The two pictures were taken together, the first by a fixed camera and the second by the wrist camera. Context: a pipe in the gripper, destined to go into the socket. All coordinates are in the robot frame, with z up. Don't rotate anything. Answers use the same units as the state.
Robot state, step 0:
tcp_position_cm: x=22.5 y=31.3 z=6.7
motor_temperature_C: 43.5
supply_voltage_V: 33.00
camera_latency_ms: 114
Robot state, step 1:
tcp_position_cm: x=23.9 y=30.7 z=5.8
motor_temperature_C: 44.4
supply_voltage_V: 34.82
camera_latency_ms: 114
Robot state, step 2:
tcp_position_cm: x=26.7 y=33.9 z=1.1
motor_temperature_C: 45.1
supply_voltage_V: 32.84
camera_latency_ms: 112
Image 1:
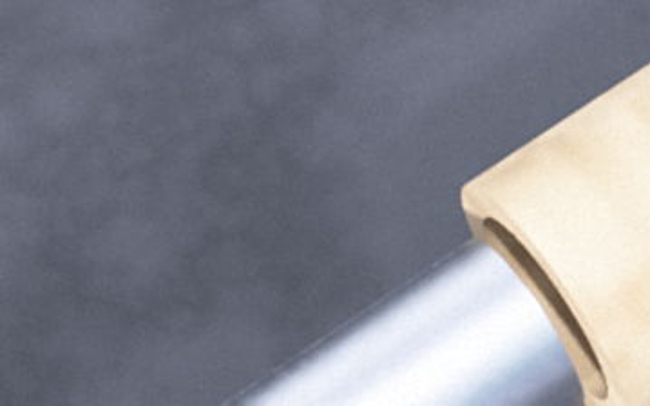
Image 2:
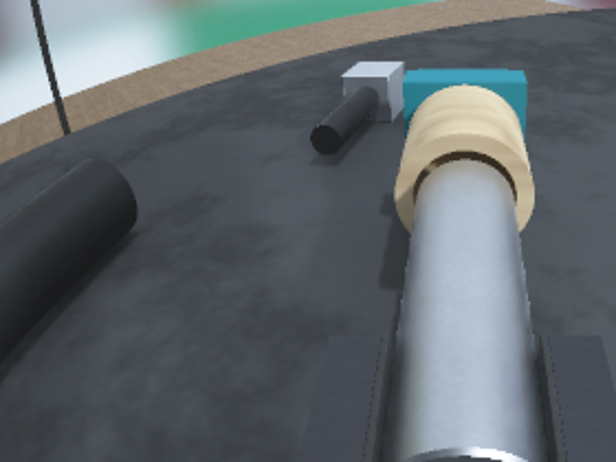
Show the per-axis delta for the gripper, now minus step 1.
x=2.8 y=3.2 z=-4.7
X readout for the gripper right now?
26.7
